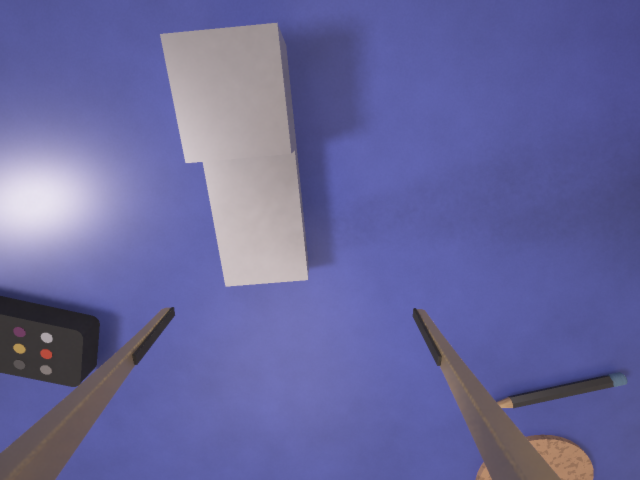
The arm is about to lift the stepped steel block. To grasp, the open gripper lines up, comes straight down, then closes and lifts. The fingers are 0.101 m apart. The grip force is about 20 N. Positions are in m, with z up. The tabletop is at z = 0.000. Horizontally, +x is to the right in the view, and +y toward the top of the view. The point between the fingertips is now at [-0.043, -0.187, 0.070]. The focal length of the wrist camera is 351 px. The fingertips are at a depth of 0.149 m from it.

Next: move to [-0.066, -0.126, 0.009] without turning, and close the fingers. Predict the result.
It's held firmly, and lifts cleanly.

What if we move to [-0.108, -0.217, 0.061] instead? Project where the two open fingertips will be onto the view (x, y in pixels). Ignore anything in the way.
[55, 356] and [267, 357]

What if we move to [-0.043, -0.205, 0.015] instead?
[215, 290] and [386, 291]
